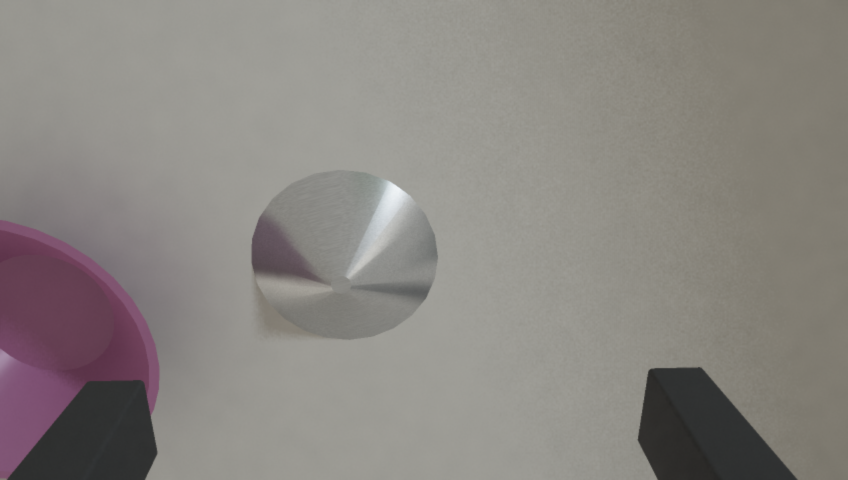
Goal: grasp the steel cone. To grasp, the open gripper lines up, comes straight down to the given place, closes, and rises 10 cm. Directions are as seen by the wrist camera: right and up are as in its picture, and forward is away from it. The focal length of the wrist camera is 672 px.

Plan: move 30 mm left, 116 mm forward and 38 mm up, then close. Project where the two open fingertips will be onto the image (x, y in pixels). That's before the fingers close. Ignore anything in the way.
[200, 222] and [451, 218]

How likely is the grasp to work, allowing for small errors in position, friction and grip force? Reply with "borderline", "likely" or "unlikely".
unlikely

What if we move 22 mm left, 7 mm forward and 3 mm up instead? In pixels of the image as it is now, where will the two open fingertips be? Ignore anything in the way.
[49, 393] and [517, 382]
